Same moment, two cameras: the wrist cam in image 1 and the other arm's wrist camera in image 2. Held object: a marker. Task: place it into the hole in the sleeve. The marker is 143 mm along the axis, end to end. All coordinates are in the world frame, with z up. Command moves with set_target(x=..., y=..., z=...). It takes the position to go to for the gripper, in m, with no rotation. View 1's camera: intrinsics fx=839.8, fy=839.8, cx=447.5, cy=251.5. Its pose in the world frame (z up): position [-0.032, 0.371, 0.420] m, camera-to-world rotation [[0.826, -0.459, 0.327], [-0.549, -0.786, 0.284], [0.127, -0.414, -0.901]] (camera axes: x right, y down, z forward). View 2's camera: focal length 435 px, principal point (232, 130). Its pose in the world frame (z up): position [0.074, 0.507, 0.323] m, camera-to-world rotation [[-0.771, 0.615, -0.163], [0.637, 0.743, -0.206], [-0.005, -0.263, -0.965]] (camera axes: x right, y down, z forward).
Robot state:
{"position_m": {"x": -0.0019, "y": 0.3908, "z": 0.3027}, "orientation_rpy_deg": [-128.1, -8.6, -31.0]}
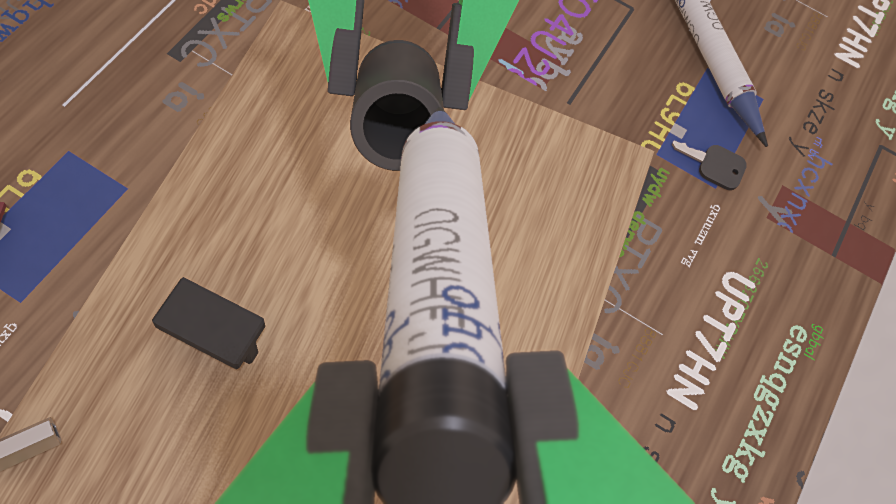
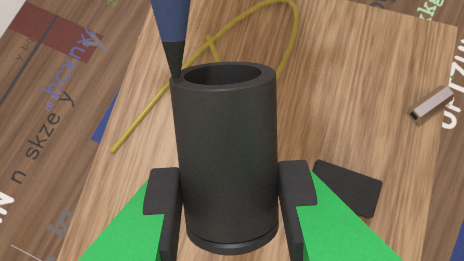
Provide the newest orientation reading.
[-128.1, -8.6, -31.0]
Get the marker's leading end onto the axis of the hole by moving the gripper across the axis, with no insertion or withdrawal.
set_target(x=-0.0131, y=0.3939, z=0.2975)
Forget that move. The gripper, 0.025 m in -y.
set_target(x=-0.0019, y=0.3658, z=0.3027)
